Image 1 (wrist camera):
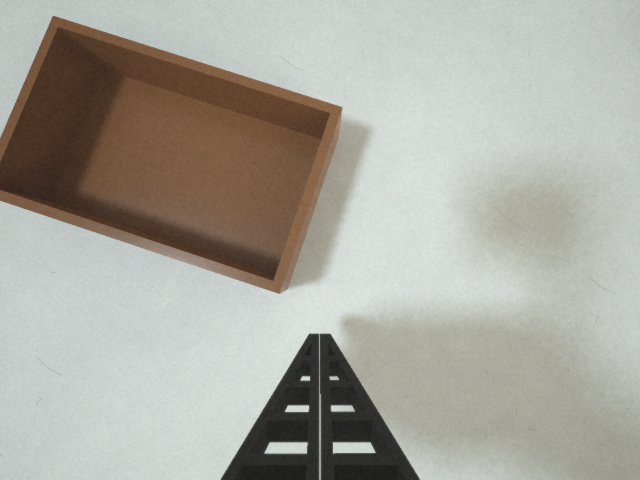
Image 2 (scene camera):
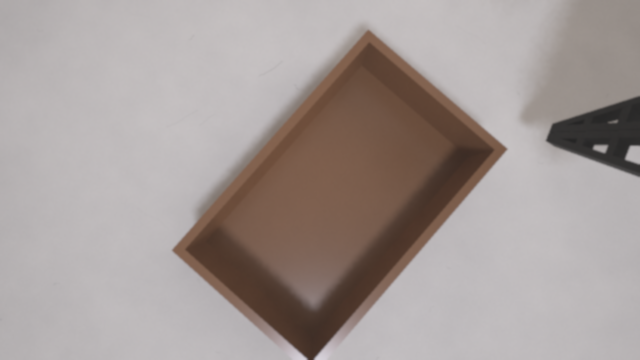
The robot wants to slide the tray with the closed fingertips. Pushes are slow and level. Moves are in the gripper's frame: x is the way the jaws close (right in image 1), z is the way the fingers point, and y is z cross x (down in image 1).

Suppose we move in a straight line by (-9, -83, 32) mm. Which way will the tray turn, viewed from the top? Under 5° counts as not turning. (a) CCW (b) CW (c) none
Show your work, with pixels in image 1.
The push goes from (319, 340) to (297, 125).
In image 1, it goes mostly up.
The center of mass is at (183, 166). Projected to the push's height, it's at (168, 154).
The push's line passes right of the center of mass.
Pushing up, right of the center of mass, turns it counterclockwise.
Answer: a

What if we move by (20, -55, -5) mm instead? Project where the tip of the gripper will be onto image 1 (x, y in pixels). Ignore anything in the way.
(379, 205)

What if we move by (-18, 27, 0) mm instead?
(277, 395)
